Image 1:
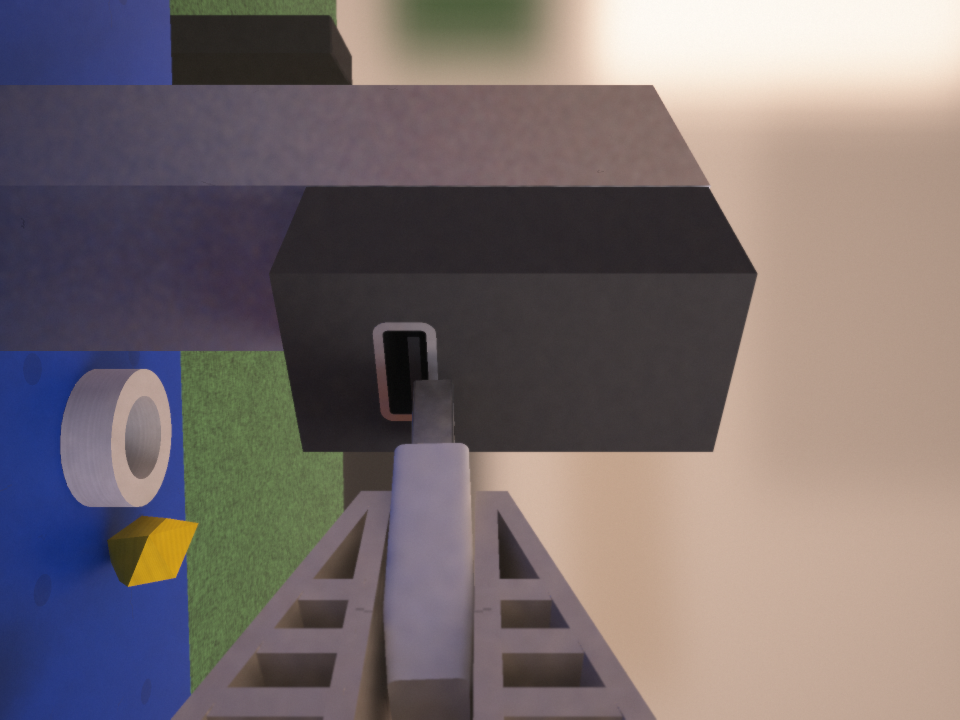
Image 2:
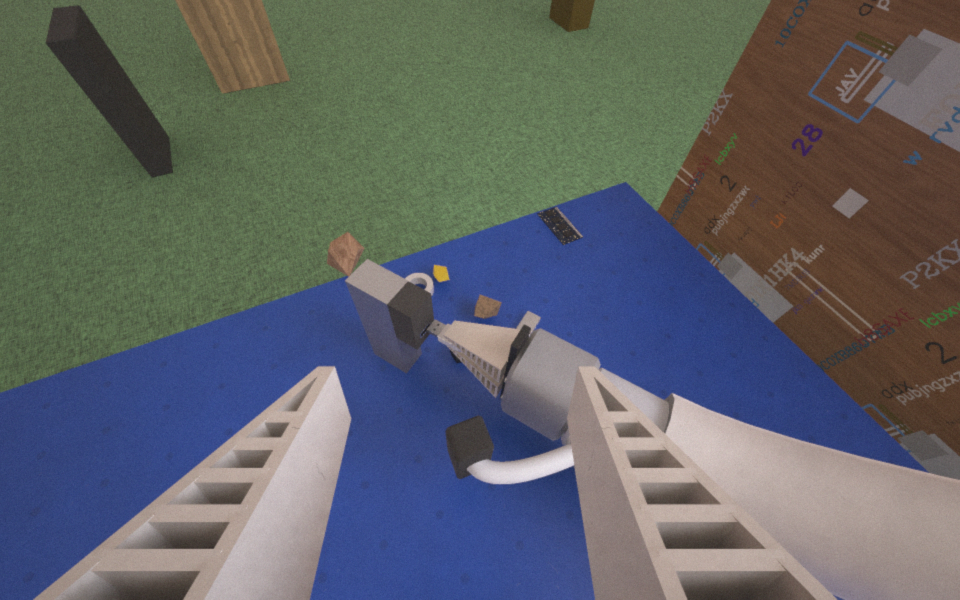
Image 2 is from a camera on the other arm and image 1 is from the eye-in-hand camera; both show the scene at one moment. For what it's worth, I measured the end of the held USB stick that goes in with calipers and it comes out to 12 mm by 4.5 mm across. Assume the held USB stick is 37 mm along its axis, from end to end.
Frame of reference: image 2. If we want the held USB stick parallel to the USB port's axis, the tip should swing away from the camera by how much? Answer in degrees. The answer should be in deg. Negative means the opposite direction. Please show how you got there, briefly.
If it were straight, the held USB stick would be seen about 70° from end-on
It's seen about 68° from end-on
Its tail end leans 70 - 68 = 2° nearer to the camera, so its tip points further from the camera
Answer: -2
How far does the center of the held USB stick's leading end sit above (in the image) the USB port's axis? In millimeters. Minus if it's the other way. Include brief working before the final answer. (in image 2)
Tip at (430, 325), USB port at (425, 330)
Gap along the axis ≈ 2.7 mm
Pushed straight in, it lands at (428, 324)
Its miss has a component of 6.6 px toward the top of the picture
Scale that way ≈ 1.2 px/mm
Offset = 6.6 / 1.2 = 5.5 mm
Answer: +5.5
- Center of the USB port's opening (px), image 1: (407, 374)
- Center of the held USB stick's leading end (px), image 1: (435, 418)
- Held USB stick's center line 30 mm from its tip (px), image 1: (432, 644)
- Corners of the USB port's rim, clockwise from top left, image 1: (382, 330), (426, 330), (430, 414), (389, 414)
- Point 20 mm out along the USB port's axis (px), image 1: (391, 500)
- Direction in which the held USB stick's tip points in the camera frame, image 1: [-0.04, -0.60, 0.80]
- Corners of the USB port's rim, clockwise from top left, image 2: (429, 323), (429, 326), (421, 337), (420, 334)
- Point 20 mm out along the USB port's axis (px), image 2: (445, 341)
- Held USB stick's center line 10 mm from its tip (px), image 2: (440, 330)
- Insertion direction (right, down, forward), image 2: [-0.86, -0.44, 0.27]
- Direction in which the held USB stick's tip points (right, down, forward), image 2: [-0.86, -0.42, 0.30]
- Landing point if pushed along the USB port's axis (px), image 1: (436, 403)
